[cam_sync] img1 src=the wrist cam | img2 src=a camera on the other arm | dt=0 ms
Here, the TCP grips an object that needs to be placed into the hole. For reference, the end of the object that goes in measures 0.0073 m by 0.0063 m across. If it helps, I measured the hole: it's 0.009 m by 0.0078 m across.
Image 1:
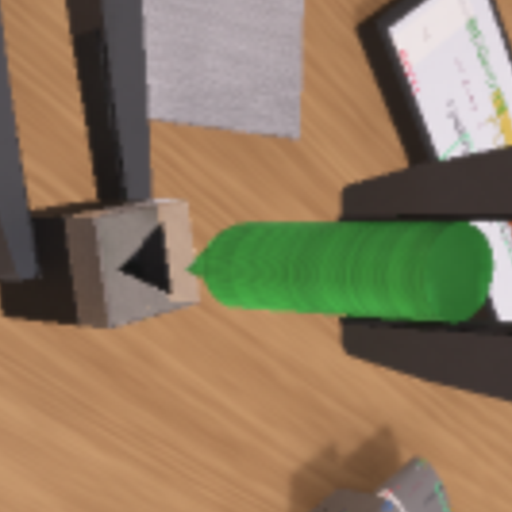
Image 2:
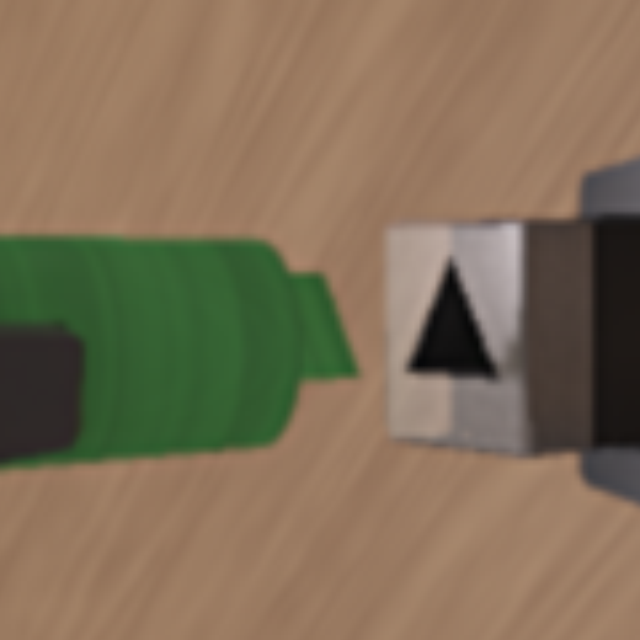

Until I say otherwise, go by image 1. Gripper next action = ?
It's lined up and straight, so slide it straight in.
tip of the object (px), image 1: [210, 263]
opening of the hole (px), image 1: [151, 261]
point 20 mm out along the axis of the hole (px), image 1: [271, 265]
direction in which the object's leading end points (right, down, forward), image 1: [-0.76, 0.01, 0.65]
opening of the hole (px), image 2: [450, 335]
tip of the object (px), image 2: [326, 340]
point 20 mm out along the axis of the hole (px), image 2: [196, 346]
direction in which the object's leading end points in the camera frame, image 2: [0.67, 0.00, 0.74]
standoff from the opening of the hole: 10.4 mm
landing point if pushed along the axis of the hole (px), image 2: [450, 335]
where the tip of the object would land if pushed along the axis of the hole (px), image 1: [151, 262]
